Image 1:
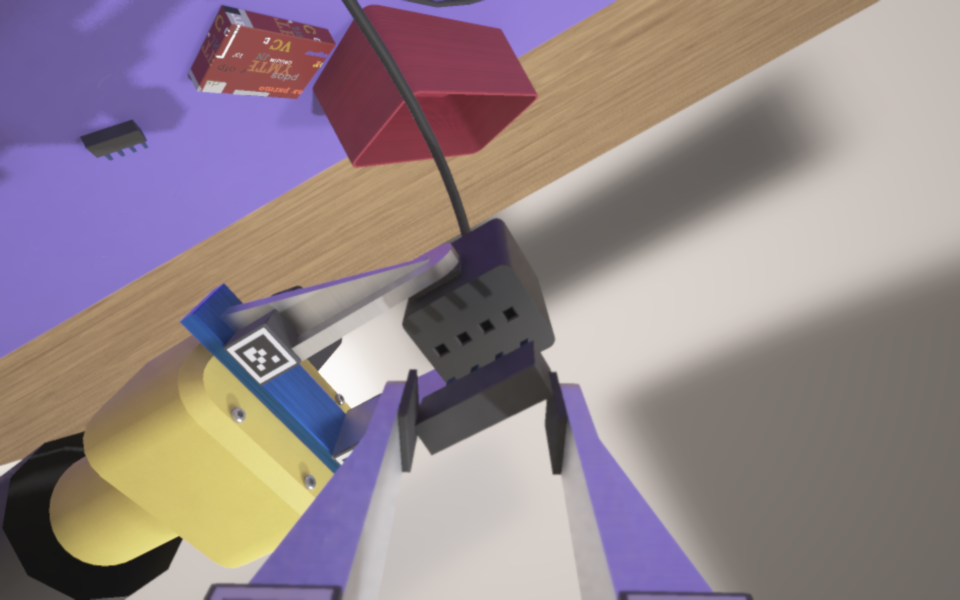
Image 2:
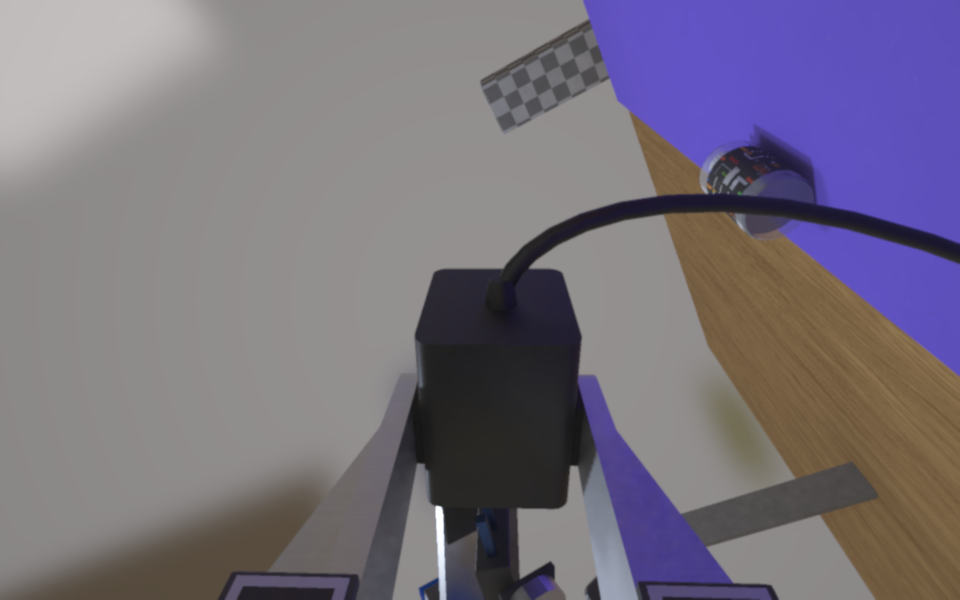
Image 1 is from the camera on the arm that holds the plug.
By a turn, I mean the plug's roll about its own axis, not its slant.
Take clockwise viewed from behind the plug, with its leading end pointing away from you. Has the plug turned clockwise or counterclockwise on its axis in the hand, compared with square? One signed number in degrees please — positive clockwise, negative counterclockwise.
-32
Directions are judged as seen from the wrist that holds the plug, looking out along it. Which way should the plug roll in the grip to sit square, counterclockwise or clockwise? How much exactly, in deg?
clockwise, 32°
